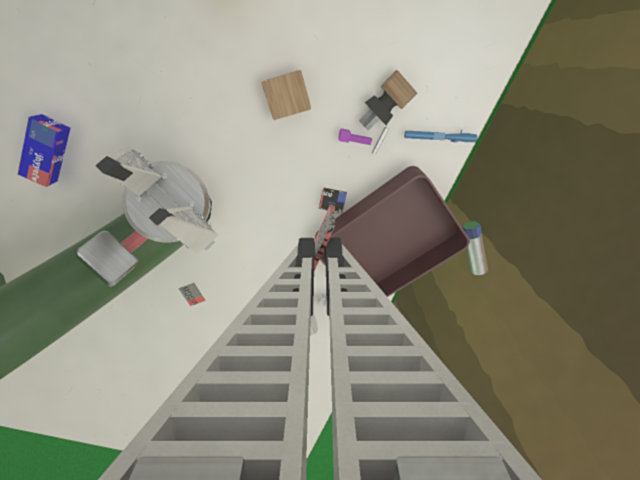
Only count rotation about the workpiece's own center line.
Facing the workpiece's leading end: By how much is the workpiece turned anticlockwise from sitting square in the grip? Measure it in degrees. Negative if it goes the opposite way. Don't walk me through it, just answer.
22
